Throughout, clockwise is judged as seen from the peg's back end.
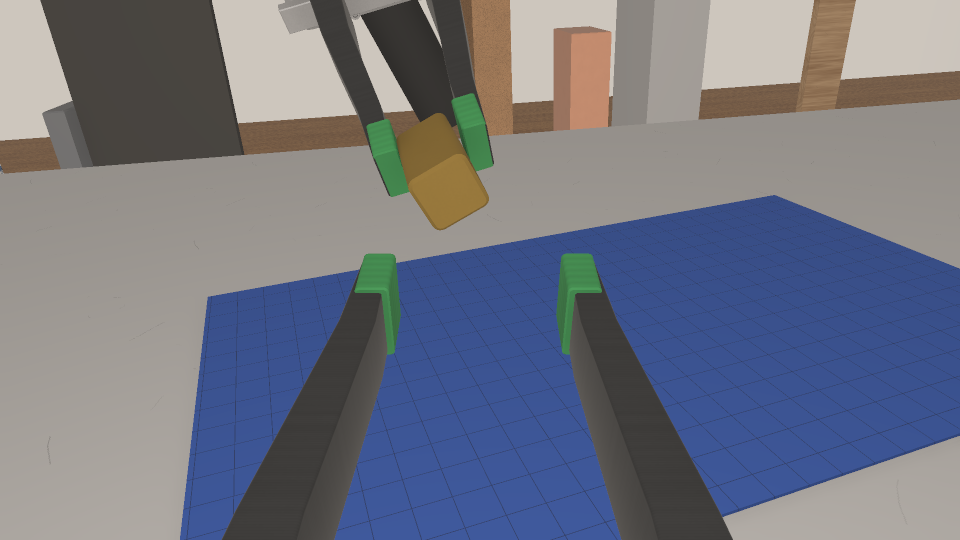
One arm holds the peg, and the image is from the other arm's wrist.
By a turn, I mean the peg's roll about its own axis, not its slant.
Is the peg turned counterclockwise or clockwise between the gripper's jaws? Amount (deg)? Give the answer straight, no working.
clockwise, 14°
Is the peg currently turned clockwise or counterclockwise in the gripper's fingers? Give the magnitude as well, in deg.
clockwise, 14°
